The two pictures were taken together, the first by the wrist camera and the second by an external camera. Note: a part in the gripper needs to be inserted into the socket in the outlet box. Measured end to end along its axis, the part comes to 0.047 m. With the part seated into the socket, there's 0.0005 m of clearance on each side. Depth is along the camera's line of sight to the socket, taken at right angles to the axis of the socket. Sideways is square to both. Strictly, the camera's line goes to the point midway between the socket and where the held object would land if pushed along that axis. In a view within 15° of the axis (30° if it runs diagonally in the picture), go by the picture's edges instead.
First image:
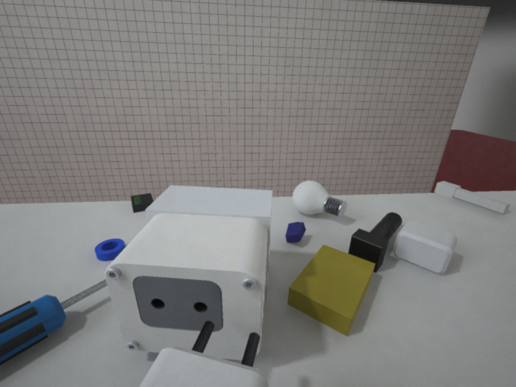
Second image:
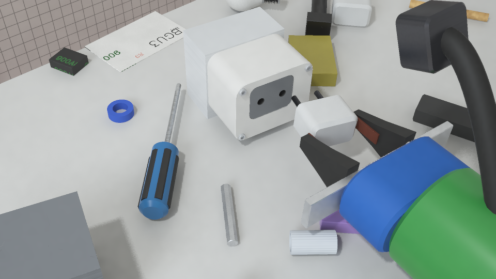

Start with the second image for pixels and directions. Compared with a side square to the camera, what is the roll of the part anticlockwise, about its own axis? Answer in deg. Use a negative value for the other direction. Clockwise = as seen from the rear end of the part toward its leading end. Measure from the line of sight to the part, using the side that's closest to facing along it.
-33

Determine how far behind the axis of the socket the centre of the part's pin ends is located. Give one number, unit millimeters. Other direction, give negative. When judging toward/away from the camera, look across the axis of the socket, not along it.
+15.9

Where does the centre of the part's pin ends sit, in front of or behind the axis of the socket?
Behind

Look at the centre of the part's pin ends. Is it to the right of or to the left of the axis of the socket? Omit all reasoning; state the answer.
Right

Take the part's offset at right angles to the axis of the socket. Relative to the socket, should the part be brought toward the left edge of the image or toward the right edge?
It should be brought toward the left edge.

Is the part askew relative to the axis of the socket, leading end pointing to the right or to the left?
Right

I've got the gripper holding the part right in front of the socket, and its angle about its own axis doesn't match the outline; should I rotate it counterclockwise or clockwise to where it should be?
Rotate it 2° counterclockwise.

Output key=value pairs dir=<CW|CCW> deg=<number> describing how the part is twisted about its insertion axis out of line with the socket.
dir=CW deg=2
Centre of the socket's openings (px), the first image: (179, 305)
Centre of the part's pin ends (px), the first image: (232, 329)
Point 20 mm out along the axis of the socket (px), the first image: (159, 349)
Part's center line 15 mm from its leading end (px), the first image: (218, 366)
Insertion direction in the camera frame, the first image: [0.08, -0.40, 0.91]
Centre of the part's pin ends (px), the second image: (304, 94)
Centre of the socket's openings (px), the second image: (271, 97)
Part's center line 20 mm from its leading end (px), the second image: (317, 111)
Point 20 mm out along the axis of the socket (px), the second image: (286, 113)
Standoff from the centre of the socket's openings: 7.9 mm
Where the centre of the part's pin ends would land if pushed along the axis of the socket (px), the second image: (298, 88)
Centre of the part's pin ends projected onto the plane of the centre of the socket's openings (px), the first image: (235, 313)

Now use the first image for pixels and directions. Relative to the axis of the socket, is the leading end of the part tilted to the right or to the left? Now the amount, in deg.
8° right

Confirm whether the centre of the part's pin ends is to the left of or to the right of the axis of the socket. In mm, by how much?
24.2 mm right

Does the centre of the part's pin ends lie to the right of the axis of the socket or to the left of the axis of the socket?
Right

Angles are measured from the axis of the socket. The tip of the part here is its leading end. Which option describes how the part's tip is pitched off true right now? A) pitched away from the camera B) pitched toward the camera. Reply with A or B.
B

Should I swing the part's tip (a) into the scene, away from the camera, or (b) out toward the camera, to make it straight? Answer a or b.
a
